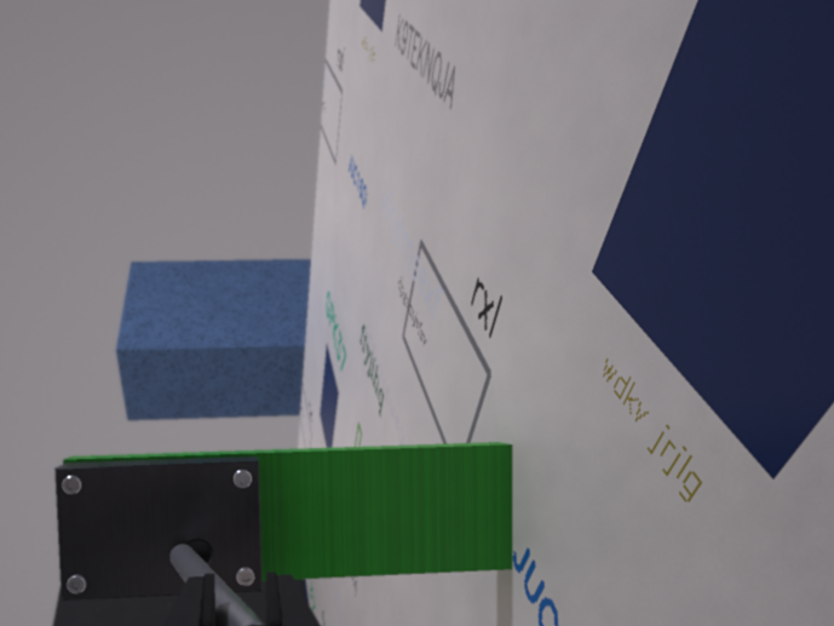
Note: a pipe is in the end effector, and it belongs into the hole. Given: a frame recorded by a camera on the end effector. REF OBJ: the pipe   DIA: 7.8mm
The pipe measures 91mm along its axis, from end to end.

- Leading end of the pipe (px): (182, 556)
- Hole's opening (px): (197, 554)
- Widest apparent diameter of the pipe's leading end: 25 px
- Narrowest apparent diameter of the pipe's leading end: 24 px
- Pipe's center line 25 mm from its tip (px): (195, 572)
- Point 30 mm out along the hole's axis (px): (193, 580)
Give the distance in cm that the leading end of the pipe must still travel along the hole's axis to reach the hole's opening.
Hard to tell from nearly end-on: roughly 0.00 to 1.90 cm. A look from the side would help.
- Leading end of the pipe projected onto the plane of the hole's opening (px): (183, 552)
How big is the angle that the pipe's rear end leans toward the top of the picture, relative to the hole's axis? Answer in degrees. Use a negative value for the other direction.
4
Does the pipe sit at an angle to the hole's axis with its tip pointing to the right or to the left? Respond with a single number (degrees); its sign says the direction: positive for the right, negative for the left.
-12
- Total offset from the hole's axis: 0.47 cm
